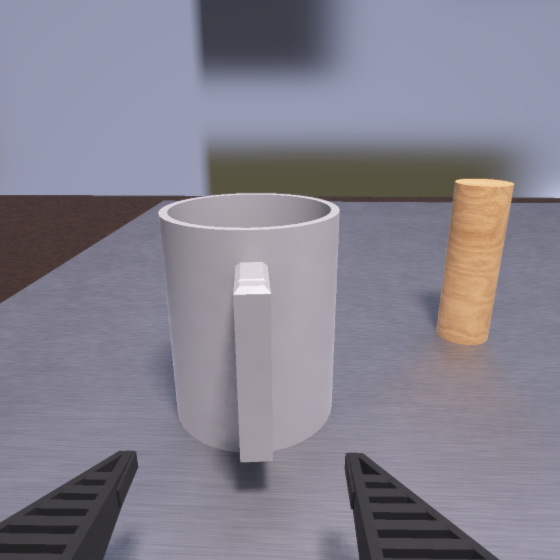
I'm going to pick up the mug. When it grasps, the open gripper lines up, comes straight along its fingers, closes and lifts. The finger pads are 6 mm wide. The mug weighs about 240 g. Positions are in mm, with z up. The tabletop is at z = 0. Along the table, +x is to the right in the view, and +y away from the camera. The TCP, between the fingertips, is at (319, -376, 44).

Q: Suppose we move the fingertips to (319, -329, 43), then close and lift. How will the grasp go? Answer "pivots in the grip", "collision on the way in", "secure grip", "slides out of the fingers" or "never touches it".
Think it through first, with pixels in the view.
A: Open fingertips: (171, 375) and (328, 376)
Their height above the table: 43 mm
Way in: clear.
The fingers overlap it by 22 mm from their tips.
Width at the pads: 11 mm
Once gripped, the pads press on it head-on.
Weight: about 240 g
Center of mass: (253, 329)
The pads can hold that.
Answer: secure grip

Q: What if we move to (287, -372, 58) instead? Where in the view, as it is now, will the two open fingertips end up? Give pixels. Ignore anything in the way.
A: (28, 408) and (236, 410)

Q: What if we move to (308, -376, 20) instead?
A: (108, 517) and (304, 519)

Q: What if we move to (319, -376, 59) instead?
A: (131, 415) and (347, 416)
